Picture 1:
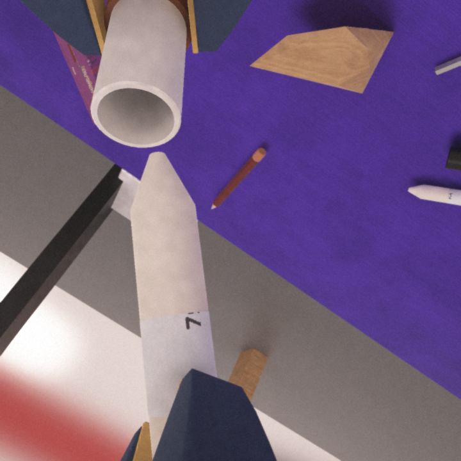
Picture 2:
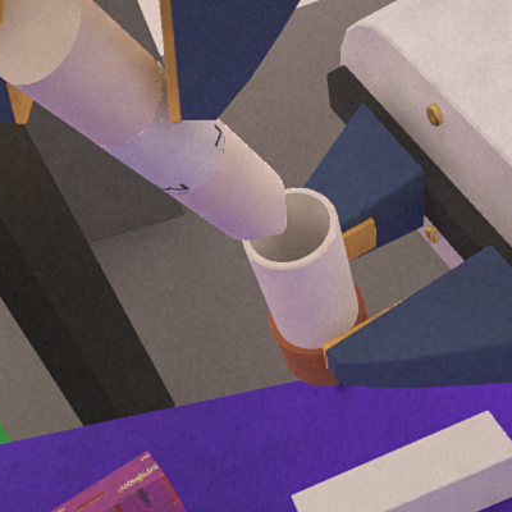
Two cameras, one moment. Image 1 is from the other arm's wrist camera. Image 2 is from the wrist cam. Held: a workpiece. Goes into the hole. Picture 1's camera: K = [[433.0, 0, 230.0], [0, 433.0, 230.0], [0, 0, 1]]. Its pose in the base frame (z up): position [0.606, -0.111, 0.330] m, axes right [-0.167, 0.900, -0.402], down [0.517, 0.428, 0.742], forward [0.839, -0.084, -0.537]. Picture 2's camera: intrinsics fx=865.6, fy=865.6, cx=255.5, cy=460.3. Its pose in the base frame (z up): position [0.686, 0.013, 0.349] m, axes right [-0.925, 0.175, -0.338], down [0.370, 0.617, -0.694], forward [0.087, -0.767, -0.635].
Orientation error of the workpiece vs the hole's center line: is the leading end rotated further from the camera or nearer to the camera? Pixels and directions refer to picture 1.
nearer
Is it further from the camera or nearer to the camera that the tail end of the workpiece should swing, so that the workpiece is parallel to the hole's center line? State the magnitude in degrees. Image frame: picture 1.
16° nearer
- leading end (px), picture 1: (157, 155)
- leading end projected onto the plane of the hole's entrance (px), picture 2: (287, 250)
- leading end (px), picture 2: (278, 225)
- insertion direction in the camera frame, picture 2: [0.23, 0.37, 0.90]
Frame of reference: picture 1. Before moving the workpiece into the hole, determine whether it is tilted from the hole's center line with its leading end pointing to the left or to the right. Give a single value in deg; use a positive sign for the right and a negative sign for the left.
-11
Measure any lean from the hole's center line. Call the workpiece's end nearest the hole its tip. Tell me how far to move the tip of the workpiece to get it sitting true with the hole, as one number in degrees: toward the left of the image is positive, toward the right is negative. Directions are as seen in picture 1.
-11°
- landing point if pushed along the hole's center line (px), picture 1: (160, 128)
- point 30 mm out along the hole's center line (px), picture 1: (120, 233)
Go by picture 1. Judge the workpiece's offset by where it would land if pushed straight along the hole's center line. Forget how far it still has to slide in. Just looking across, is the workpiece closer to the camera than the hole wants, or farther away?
farther away
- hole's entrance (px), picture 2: (288, 226)
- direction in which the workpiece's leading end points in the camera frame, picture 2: [0.44, 0.09, 0.90]
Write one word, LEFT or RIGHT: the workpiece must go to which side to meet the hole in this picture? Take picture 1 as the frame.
LEFT
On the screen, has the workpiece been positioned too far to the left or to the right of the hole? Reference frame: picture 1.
It has been positioned too far to the right.
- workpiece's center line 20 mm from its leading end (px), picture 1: (166, 243)
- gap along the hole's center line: 8.1 mm
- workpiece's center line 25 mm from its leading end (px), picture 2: (215, 175)
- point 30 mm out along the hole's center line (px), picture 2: (253, 118)
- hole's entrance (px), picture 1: (136, 118)
